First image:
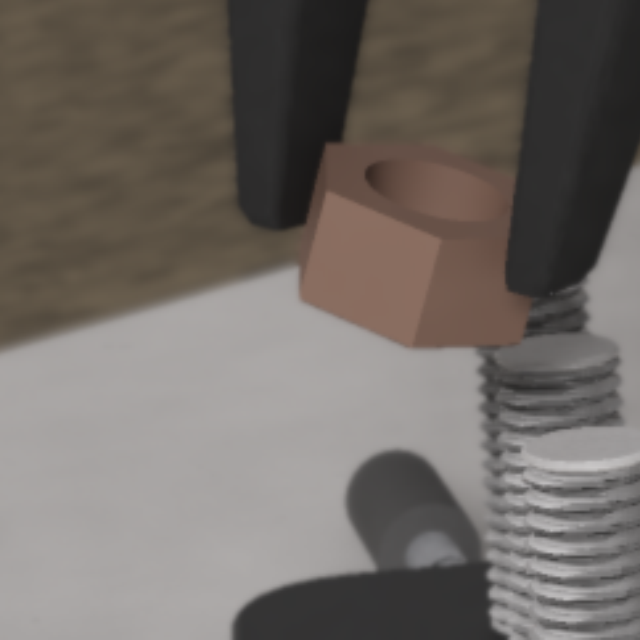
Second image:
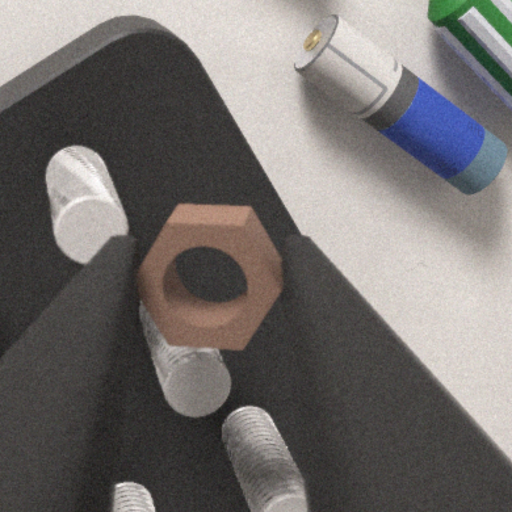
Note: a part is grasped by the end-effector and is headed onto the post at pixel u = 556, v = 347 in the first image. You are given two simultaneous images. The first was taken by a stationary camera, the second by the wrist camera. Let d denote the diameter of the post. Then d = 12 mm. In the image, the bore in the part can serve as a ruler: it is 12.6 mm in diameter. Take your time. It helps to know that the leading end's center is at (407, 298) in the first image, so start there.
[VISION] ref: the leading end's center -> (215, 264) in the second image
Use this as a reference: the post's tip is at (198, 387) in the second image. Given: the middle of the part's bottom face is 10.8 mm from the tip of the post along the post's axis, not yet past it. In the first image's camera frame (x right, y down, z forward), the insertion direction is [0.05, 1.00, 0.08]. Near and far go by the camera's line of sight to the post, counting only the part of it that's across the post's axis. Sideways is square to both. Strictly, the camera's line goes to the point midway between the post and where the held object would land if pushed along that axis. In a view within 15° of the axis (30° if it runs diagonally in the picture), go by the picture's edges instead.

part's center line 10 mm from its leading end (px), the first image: (436, 192)
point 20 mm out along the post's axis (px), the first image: (545, 133)
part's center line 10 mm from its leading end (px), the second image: (205, 286)
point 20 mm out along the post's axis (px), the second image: (220, 444)
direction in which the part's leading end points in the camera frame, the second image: [0.15, -0.32, 0.93]
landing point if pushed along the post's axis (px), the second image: (202, 242)
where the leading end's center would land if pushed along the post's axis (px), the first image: (414, 421)

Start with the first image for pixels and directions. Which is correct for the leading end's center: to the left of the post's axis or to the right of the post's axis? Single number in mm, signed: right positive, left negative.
-12.9

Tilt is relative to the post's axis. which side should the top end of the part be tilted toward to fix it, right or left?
left

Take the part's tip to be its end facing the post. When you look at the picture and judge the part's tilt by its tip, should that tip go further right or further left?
The tip should go further right.

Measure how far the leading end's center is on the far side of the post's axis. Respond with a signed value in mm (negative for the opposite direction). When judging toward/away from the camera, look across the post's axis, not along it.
-22.9

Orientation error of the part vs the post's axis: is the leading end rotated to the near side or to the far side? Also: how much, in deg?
10° to the far side

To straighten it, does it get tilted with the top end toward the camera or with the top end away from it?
Top away
